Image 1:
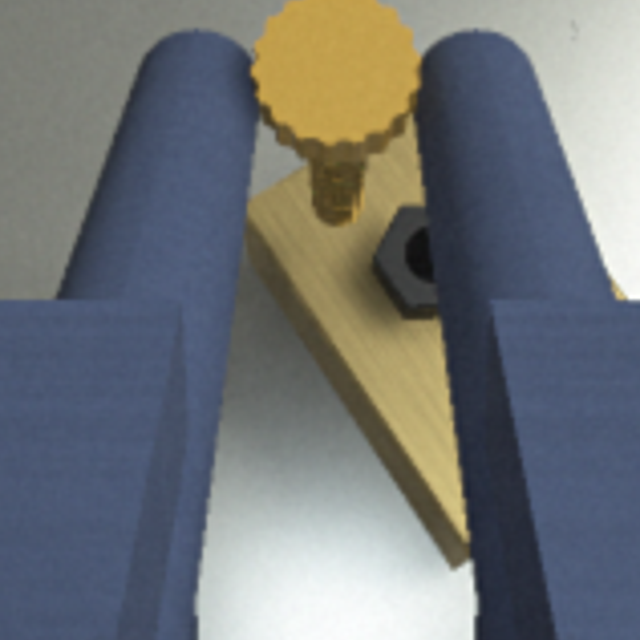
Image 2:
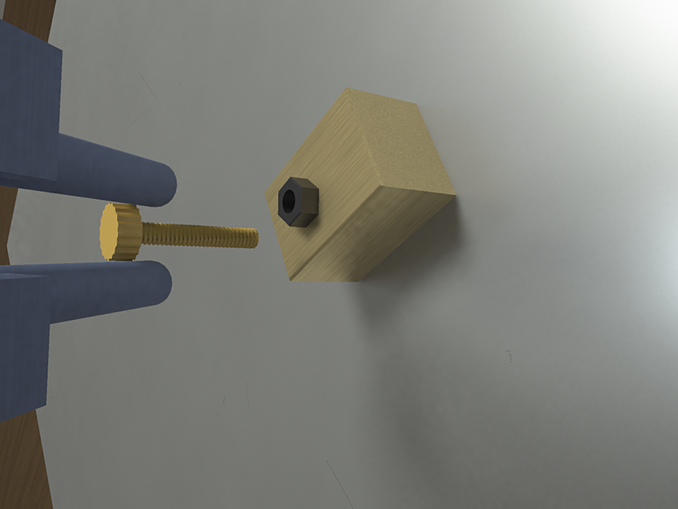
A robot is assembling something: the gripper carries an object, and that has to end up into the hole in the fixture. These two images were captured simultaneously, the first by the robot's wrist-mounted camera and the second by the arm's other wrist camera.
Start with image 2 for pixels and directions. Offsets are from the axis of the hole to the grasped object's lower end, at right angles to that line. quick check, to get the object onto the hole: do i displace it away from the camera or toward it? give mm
toward the camera, 3.3 mm
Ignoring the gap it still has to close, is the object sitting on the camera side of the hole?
No
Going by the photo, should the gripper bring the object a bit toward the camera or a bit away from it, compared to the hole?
A bit toward the camera, 3.3 mm.
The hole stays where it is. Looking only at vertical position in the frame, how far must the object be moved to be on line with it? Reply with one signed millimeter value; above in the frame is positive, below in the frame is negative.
+11.3 mm
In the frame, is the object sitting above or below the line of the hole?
Below
